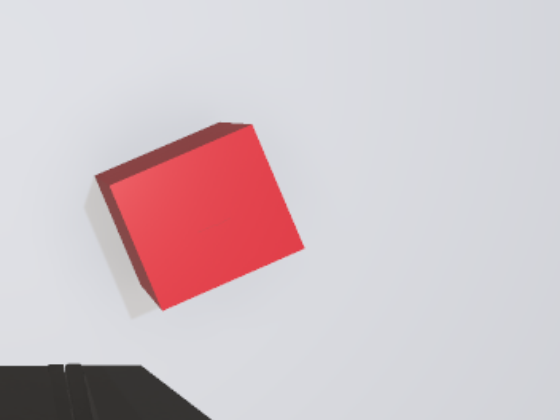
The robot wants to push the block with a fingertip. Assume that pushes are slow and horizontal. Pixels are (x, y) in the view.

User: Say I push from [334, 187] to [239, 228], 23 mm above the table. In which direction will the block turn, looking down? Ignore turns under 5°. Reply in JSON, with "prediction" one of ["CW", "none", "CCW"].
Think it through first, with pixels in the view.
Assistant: In the view, it goes mostly left.
The center of mass is at [192, 209].
The push's line passes below the center of mass.
Pushing left, below the center of mass, turns it clockwise.
Answer: {"prediction": "CW"}
